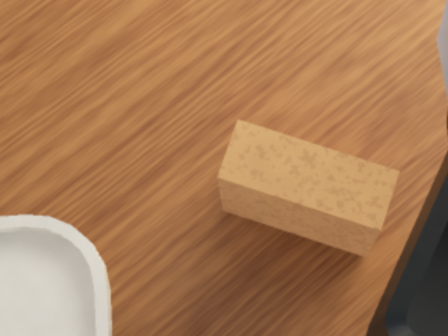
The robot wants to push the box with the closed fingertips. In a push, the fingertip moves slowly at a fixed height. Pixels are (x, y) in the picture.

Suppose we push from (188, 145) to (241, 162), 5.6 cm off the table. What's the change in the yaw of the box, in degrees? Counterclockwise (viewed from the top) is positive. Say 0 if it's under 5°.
0
